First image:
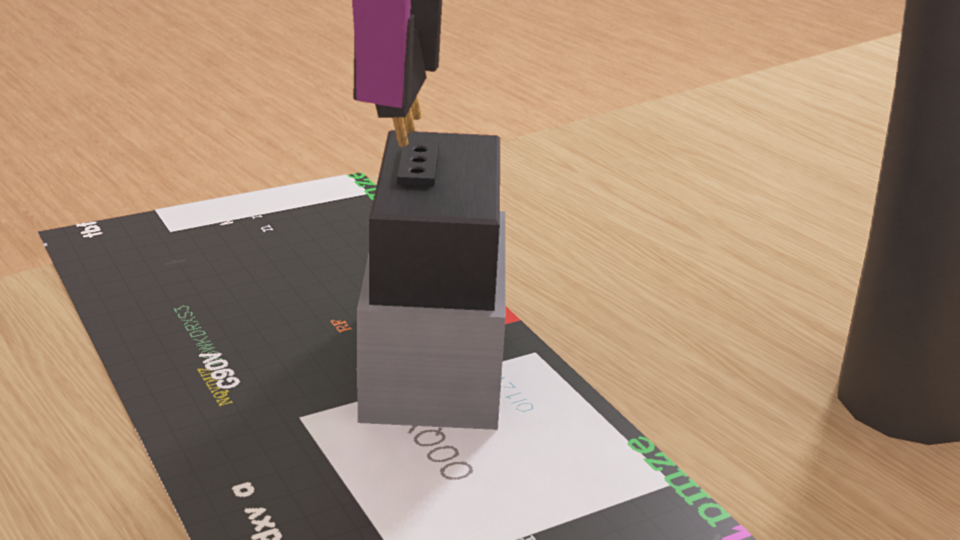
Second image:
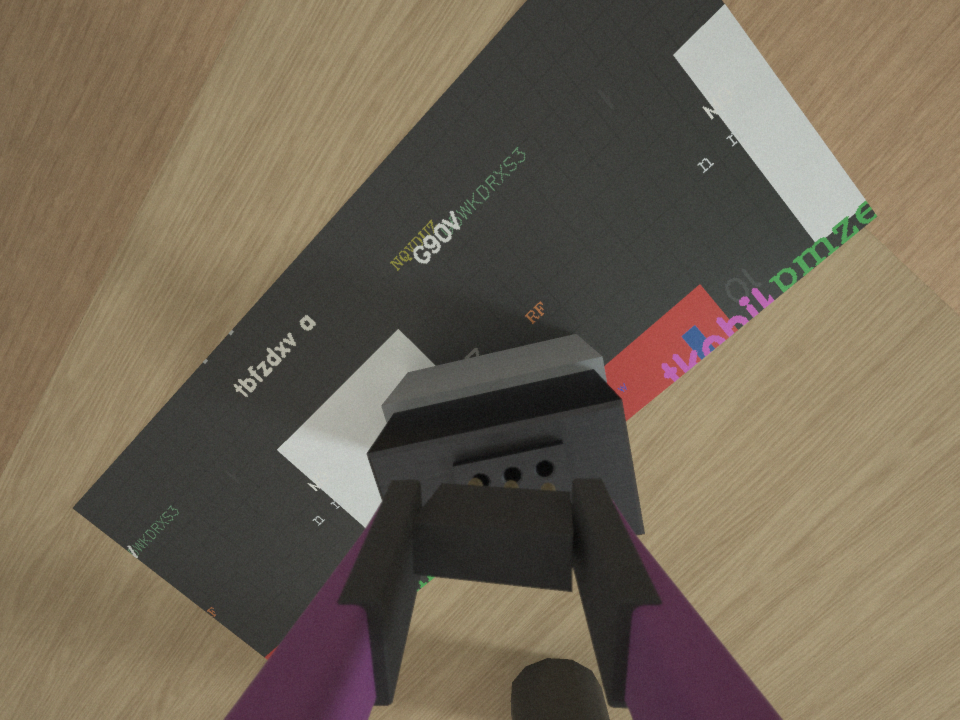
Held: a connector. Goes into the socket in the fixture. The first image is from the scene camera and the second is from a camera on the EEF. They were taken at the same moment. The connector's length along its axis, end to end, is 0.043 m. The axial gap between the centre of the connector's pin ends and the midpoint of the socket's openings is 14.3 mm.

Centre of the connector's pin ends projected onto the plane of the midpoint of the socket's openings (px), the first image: (409, 158)
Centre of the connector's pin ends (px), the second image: (511, 487)
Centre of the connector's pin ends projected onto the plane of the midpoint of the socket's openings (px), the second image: (509, 466)
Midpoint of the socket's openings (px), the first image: (418, 159)
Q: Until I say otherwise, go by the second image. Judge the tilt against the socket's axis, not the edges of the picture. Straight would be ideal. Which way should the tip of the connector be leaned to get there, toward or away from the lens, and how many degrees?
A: Toward the lens, 11°
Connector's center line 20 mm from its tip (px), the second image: (503, 512)
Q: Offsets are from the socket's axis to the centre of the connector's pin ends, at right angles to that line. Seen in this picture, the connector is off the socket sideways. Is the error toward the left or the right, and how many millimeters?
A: Toward the left, 0.7 mm
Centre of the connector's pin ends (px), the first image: (410, 130)
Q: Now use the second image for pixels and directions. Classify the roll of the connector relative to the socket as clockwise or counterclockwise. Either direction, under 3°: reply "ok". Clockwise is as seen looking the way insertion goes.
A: Clockwise
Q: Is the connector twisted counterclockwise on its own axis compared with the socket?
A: No
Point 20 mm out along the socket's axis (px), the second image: (515, 508)
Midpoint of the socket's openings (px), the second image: (512, 476)
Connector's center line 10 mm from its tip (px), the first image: (406, 111)
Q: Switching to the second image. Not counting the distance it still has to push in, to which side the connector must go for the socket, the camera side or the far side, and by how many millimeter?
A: To the far side, 4.0 mm.
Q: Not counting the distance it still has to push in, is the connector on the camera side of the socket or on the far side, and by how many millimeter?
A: On the camera side, 4.0 mm.
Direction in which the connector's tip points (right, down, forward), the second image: [0.19, -0.06, 0.98]
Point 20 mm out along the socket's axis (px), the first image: (419, 119)
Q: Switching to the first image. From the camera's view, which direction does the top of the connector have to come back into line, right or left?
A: Right
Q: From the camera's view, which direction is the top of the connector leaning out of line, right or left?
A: Left
